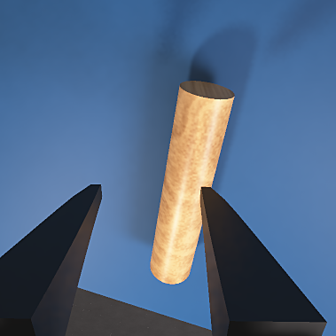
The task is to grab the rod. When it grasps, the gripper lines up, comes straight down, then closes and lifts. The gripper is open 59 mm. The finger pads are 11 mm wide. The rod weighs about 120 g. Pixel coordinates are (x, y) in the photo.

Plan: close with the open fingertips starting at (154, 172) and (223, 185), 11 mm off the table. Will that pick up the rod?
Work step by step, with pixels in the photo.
Way in: clear.
The fingers overlap it by 27 mm from their tips.
Width at the pads: 38 mm
Once gripped, the pads press on it head-on.
Weight: about 120 g
Center of mass: (185, 191), 7 mm horizontally from the middle of where it's gripped
The pads can hold that.
Answer: Yes
